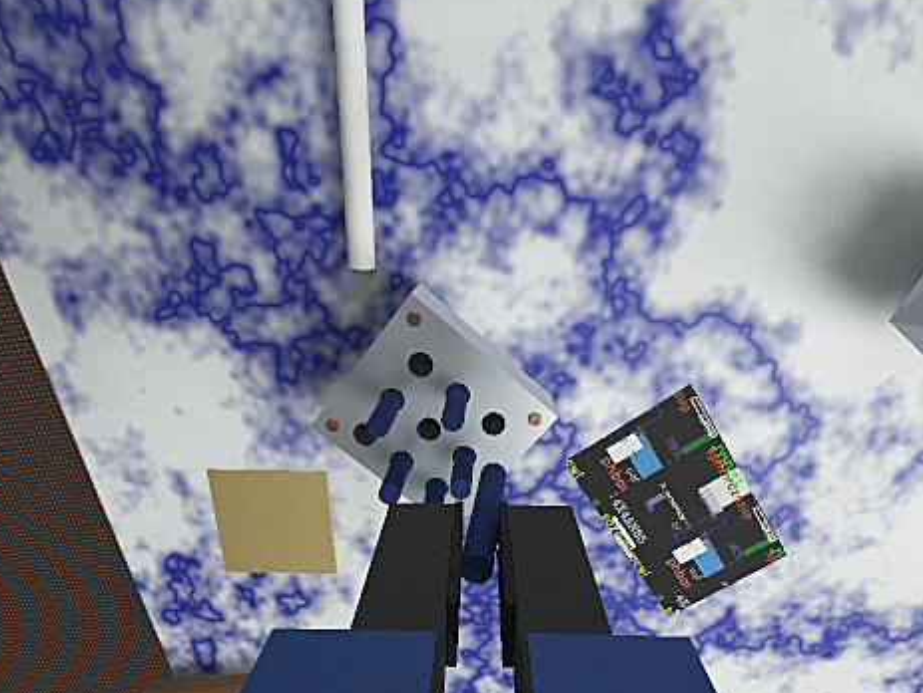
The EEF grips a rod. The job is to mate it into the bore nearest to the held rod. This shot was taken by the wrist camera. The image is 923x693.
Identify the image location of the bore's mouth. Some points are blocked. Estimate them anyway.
[493, 424]

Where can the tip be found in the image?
[493, 474]

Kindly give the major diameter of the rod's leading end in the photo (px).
26 px

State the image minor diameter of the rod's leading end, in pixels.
23 px

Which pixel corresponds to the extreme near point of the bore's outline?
[493, 412]

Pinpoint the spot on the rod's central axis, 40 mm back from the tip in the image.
[479, 553]

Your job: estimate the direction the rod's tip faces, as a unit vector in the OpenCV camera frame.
[0.09, -0.45, 0.89]

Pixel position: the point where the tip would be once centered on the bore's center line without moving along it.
[492, 482]

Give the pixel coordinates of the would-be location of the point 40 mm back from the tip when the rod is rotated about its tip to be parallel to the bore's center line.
[493, 548]

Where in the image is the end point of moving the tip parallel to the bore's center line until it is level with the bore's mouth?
[494, 417]

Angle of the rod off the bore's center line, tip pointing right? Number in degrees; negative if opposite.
4

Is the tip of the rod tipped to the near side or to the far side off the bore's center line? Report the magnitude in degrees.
Near side, 2°

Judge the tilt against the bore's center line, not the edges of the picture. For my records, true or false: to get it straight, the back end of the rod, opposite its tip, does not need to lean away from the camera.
True

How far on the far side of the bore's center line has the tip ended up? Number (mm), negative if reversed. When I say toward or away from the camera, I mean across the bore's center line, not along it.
-2.3
